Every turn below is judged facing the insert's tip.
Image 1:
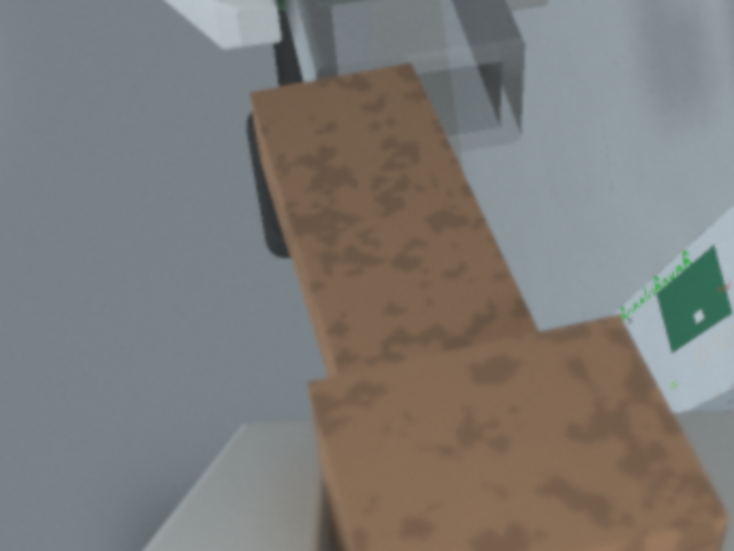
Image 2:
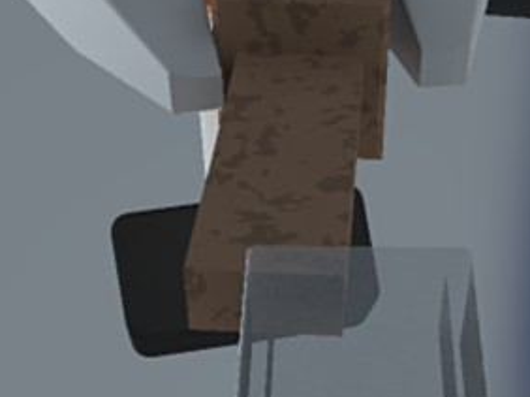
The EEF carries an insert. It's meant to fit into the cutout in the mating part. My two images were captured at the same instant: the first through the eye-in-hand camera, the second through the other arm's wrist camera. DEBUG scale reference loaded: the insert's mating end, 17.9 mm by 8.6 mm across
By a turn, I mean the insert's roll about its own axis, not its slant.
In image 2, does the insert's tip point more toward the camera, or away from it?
Toward

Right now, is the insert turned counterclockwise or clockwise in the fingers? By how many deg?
Clockwise, 0.7°
